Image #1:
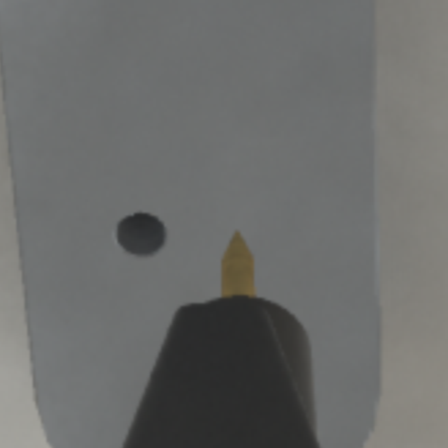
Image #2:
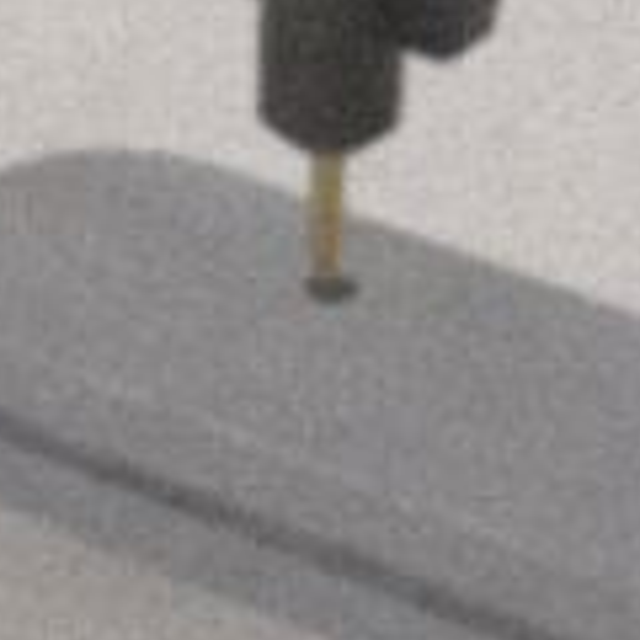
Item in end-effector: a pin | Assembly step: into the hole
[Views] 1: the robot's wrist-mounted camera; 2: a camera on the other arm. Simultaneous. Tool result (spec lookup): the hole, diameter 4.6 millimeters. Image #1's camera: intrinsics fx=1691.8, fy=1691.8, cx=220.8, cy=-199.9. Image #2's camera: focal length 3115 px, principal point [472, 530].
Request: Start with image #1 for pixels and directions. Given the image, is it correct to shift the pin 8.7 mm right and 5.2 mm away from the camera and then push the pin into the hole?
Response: Not yet. That move goes the wrong way. Shift the pin 8.7 mm left and 5.2 mm away from the camera. Then slide it straight in.
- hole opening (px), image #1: [140, 235]
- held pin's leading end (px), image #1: [237, 232]
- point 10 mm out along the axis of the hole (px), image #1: [135, 303]
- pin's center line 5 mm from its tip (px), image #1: [237, 267]
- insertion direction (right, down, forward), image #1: [0.00, -0.35, 0.94]
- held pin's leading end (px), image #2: [323, 287]
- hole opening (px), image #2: [331, 286]
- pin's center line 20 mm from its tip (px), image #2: [331, 68]
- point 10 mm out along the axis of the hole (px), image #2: [335, 184]
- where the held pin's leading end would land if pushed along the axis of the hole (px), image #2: [321, 355]
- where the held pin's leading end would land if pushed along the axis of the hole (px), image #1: [236, 190]
